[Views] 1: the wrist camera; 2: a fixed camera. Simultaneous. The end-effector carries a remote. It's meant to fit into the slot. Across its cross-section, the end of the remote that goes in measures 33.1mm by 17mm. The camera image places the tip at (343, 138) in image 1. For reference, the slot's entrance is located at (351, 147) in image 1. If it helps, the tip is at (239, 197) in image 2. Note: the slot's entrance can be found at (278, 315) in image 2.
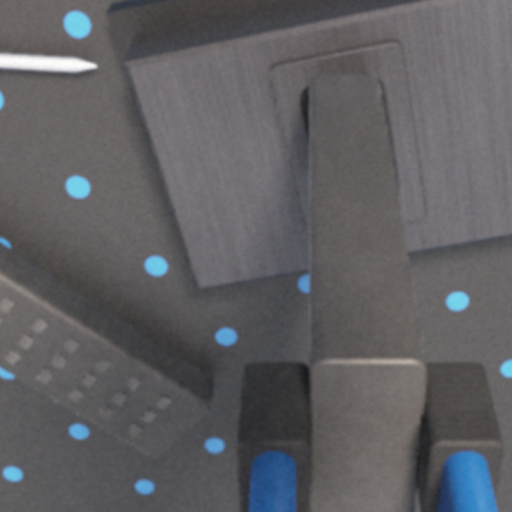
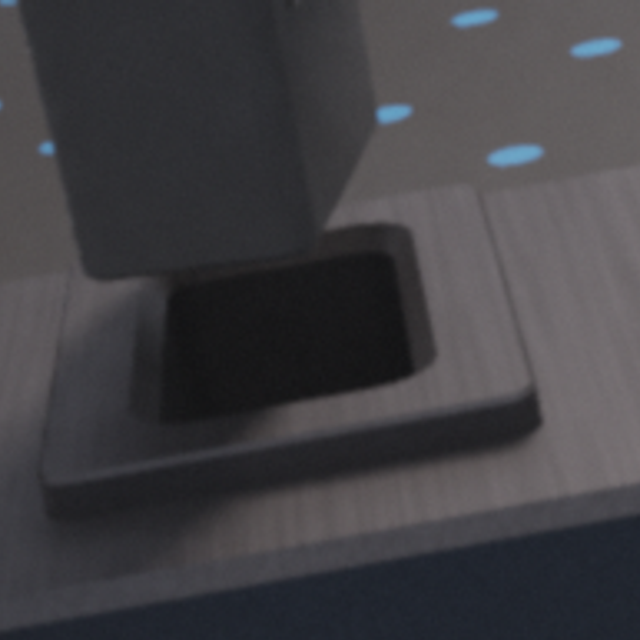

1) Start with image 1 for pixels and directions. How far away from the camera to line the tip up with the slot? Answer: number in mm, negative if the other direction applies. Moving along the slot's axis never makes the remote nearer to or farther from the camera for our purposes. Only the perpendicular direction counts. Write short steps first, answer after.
Image 1: tip at (343, 138), slot at (351, 147)
Image 2: tip at (239, 197), slot at (278, 315)
Let g be the gap along the axis, d the offset away from image 1's camera, and s the offset to the right in image 1
s ≈ -2.0 mm
In image 1 it looks -2.5 mm out along the axis: 0.41 g + 0.91 d + 0.01 s = -2.5
In image 2 it looks 8.8 mm out along the axis: 0.95 g - 0.3 d - 0.05 s = 8.8
Solving: g = 7.3 mm, d = -6.0 mm
Answer: +6.0
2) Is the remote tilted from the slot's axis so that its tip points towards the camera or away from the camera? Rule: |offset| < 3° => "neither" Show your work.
If it were straight, the remote would be seen about 24° from end-on
It's seen about 24° from end-on
Its back end leans 24 - 24 = 0°
Answer: neither
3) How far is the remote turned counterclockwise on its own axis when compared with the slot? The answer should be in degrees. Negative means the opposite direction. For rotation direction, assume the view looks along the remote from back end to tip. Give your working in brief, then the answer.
Across its tip, its midline runs from (310, 138) to (375, 138)
Matched to the slot, that would run from (311, 144) to (375, 131)
So it's rolled about 11° clockwise
Answer: -11
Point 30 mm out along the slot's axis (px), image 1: (356, 201)
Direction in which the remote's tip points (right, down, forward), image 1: [0.00, -0.59, 0.81]
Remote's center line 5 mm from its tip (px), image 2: (225, 129)
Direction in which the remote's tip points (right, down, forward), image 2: [0.16, 0.84, 0.51]
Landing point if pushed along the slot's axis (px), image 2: (259, 292)
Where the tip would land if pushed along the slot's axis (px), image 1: (342, 126)
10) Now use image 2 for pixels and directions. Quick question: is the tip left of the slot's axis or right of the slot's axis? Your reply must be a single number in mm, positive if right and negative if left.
-1.1
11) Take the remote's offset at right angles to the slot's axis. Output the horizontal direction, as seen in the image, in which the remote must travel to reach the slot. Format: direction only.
right
